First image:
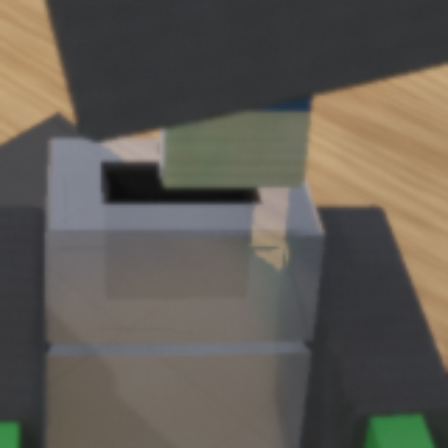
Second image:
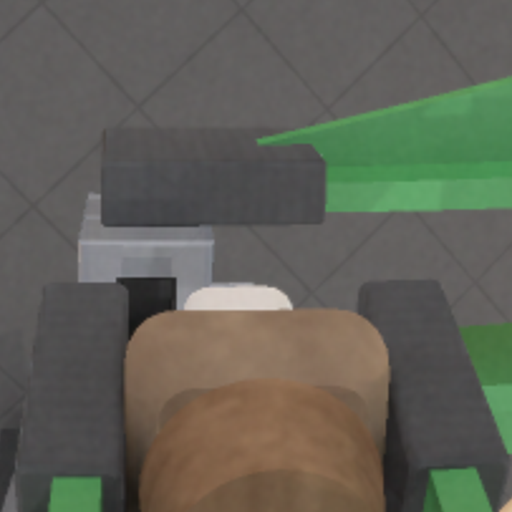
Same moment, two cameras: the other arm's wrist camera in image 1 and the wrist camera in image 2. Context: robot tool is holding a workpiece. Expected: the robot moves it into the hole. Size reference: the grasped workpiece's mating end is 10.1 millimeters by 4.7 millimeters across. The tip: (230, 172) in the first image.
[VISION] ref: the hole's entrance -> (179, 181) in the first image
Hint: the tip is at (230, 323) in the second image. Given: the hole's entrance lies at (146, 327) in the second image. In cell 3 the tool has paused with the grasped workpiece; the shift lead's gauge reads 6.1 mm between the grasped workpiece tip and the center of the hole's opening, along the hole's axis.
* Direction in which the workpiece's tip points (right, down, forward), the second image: [-0.03, -0.07, 1.00]
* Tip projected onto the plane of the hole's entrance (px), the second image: (227, 305)
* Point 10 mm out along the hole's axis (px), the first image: (184, 69)
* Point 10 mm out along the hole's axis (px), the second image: (145, 358)
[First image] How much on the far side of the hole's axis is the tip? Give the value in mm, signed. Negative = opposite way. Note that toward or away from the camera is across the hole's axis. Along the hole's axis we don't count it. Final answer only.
-9.2
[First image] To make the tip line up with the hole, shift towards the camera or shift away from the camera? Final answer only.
Away
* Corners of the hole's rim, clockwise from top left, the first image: (106, 163), (245, 163), (254, 200), (108, 200)
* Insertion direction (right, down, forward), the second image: [-0.03, -0.07, 1.00]
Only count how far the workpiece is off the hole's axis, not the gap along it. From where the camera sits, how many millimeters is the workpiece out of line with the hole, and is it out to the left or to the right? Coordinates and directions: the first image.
3.8 mm, to the right
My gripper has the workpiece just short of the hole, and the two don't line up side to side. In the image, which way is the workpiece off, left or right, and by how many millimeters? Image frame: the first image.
Right, 3.8 mm
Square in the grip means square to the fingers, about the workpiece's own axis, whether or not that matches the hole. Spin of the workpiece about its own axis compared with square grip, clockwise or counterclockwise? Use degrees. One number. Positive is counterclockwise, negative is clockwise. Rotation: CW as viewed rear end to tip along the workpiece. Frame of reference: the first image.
0
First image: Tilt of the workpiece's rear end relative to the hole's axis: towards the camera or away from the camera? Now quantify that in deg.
0°
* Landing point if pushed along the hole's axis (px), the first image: (225, 244)
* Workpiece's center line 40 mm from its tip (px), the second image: (262, 494)
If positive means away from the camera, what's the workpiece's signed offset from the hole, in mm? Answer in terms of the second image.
-1.9 mm
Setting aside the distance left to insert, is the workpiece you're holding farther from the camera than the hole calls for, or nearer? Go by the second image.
Nearer
